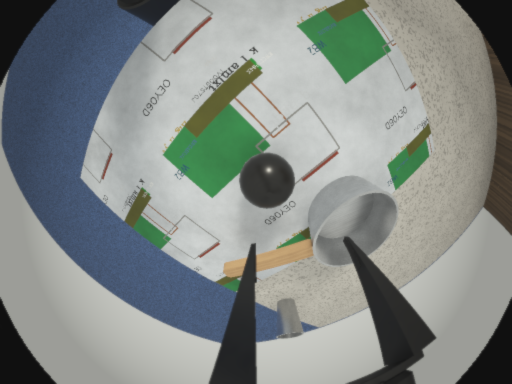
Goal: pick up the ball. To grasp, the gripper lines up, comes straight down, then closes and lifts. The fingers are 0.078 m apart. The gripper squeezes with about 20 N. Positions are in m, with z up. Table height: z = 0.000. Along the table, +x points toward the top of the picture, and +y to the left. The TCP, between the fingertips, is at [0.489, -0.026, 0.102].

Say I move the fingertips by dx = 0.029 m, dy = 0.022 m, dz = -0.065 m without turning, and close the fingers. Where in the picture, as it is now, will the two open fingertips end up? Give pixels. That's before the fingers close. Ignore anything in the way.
[233, 179] and [307, 177]

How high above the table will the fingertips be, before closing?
0.036 m

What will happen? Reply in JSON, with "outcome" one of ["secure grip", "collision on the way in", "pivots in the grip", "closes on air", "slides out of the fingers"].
{"outcome": "secure grip"}
